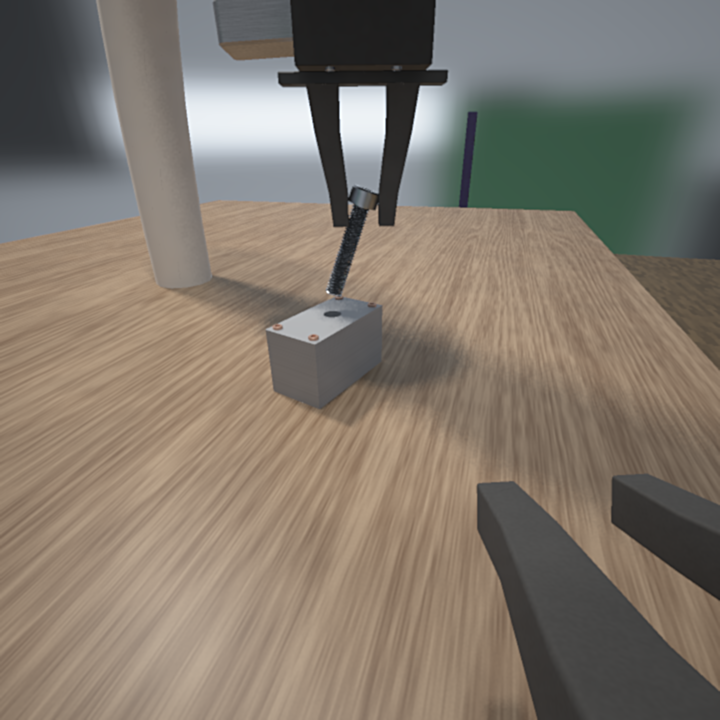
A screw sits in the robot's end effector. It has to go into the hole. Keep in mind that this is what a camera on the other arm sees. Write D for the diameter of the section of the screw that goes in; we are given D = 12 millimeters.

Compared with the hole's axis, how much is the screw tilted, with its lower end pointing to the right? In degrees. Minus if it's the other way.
-20
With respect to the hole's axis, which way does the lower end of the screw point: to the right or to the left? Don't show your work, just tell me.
left
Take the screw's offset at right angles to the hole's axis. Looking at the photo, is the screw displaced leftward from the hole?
No
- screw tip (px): (333,293)
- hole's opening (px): (332,314)
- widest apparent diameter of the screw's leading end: 17 px
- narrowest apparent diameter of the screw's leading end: 5 px
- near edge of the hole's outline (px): (332,317)
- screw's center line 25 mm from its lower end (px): (344,258)
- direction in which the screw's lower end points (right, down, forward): [-0.32, 0.85, 0.42]
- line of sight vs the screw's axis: 73°
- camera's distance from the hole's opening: 28.4 cm
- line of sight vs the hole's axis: 69°
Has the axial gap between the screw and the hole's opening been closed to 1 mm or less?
no
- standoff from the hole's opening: 13 mm
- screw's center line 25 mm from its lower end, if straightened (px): (331,257)
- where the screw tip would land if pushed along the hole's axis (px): (334,310)
